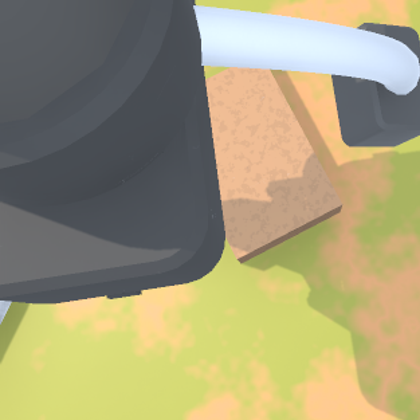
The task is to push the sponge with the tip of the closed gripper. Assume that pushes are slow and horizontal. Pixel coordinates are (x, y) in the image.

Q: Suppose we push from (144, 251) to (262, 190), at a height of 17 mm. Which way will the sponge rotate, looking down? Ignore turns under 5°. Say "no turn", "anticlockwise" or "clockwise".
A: anticlockwise
